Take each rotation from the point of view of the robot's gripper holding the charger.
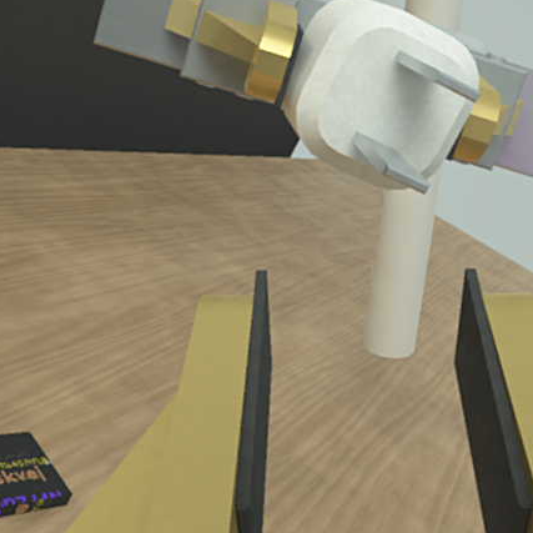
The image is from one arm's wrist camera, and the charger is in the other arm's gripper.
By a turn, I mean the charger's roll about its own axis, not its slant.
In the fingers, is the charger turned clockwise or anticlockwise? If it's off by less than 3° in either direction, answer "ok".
Anticlockwise
